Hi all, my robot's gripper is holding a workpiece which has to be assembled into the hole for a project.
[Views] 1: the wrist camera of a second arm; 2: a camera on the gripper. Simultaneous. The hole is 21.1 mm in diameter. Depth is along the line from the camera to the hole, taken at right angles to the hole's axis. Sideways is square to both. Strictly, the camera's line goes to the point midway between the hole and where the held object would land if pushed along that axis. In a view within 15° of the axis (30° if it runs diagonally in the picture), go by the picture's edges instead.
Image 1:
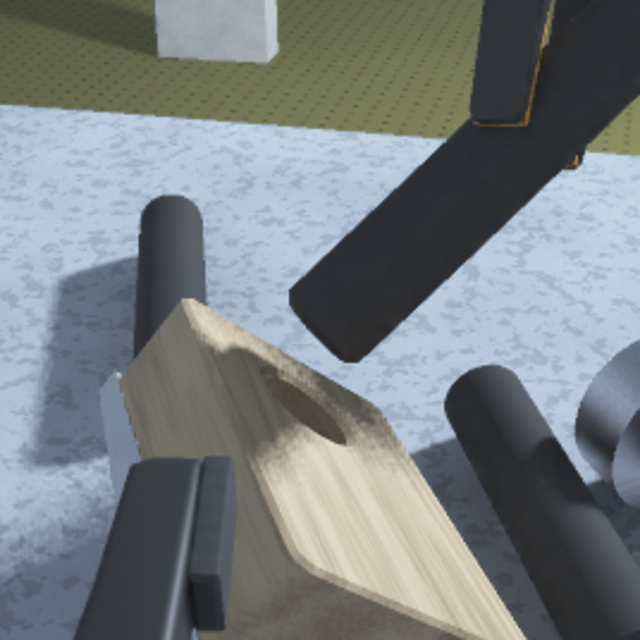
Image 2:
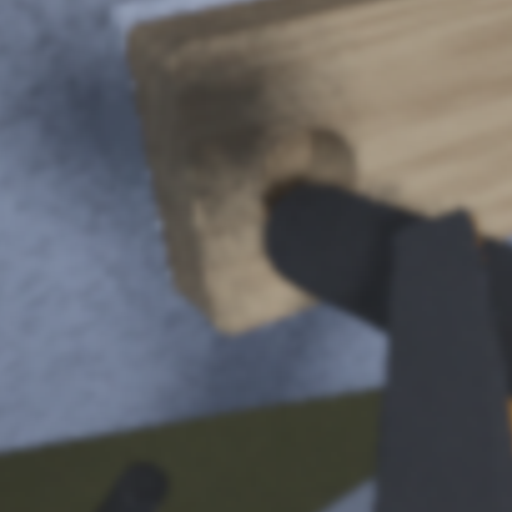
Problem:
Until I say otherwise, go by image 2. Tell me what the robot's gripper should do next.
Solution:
Swing the workpiece's rear end 6 degrees toward the bottom of the picture and 8 degrees away from the viewer, pivoting on its tip. Move the workpiece 8.5 mm toward the top of the picture and 1.5 mm away from the viewer. Then push it straight in.
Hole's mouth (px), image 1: (308, 405)
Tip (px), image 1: (317, 332)
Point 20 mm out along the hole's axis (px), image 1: (371, 329)
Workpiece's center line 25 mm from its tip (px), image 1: (409, 245)
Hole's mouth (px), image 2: (313, 182)
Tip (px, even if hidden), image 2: (311, 235)
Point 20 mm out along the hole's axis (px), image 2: (364, 214)
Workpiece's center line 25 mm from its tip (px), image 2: (373, 260)
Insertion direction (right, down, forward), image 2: [-0.58, -0.32, 0.75]
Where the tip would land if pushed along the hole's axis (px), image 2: (282, 215)
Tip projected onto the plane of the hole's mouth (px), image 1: (280, 376)
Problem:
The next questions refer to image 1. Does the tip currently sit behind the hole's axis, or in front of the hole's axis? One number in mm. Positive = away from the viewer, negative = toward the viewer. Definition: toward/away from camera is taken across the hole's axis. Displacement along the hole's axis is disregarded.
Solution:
3.4
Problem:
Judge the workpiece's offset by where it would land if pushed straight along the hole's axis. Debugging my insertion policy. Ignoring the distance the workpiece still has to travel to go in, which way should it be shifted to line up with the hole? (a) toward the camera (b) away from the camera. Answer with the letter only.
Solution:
a
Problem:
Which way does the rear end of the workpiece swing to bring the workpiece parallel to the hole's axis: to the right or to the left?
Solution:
Left
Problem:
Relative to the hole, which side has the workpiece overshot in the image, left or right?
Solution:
Left
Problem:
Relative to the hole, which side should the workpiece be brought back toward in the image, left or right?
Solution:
Right
